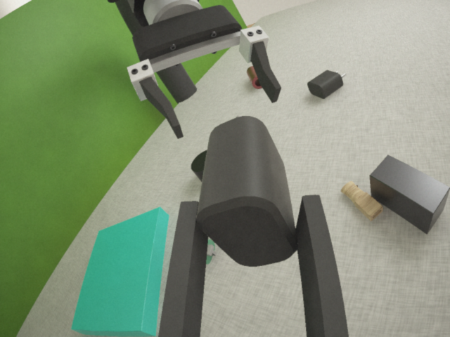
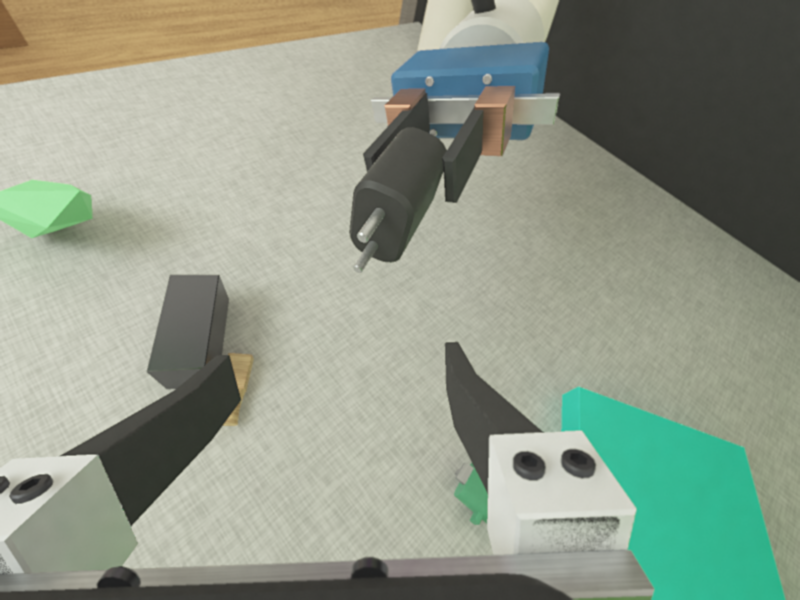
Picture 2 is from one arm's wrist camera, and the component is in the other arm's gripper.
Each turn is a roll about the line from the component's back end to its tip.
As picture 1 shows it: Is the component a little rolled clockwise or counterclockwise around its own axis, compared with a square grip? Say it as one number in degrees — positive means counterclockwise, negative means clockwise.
22
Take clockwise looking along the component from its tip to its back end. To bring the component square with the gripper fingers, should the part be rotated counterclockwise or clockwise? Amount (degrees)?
Counterclockwise, 22°
